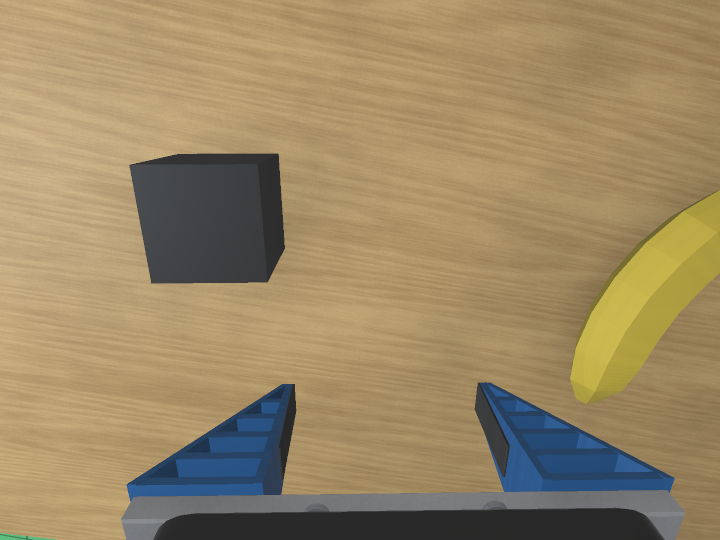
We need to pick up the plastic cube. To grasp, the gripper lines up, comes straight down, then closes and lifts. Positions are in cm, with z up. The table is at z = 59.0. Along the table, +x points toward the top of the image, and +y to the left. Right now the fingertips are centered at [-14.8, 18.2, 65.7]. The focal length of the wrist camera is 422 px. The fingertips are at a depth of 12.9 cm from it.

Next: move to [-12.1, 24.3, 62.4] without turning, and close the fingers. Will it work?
Yes

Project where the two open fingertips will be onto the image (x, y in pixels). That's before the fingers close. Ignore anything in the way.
[129, 279] and [286, 279]

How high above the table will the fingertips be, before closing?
3.4 cm

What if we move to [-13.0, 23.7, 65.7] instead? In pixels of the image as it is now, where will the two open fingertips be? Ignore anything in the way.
[101, 348] and [293, 347]

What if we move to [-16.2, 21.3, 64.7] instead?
[209, 415] and [373, 414]
